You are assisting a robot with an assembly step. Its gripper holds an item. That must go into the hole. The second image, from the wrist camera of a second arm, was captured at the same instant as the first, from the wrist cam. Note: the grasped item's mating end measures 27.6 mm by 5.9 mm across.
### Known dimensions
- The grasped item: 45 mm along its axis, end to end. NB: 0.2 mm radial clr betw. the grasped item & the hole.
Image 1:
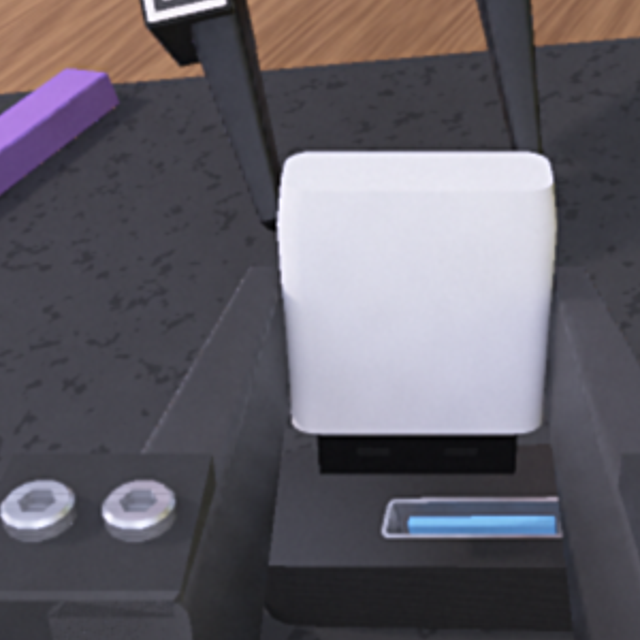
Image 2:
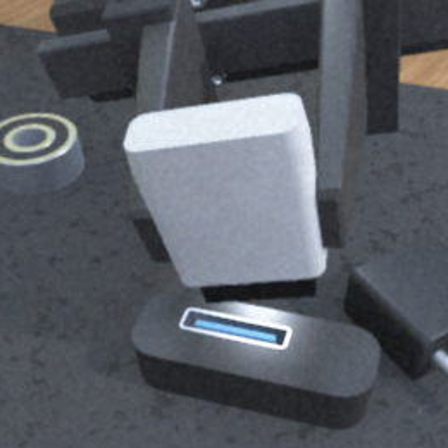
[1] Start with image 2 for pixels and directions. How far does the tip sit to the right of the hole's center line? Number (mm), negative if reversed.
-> +6.8
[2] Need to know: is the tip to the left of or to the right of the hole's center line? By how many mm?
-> 6.8 mm right
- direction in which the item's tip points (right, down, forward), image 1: [0.00, 0.84, 0.54]
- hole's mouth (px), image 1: (479, 517)
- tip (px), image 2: (260, 291)
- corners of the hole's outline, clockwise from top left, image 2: (189, 309), (289, 329), (283, 347), (181, 326)
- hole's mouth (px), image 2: (235, 327)
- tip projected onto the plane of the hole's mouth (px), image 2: (260, 329)
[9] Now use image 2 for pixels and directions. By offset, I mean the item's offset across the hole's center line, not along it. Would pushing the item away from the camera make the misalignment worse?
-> No
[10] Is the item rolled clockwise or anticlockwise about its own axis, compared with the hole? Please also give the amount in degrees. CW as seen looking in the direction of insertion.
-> 10° anticlockwise
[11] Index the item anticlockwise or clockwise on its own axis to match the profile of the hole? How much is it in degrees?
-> 10° clockwise
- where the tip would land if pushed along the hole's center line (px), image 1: (434, 524)
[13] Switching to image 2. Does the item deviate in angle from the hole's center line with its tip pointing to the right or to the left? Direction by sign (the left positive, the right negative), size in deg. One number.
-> -12
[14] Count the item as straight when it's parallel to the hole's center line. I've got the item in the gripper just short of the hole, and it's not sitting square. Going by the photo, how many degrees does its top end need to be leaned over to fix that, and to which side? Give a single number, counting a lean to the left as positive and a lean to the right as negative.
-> -12°
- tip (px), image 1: (417, 462)
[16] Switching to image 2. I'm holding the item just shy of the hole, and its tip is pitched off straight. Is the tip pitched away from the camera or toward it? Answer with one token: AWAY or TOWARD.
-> AWAY
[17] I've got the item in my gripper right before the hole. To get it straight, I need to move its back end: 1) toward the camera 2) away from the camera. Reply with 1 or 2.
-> 2
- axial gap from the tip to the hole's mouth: 13.5 mm
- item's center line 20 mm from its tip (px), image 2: (242, 230)
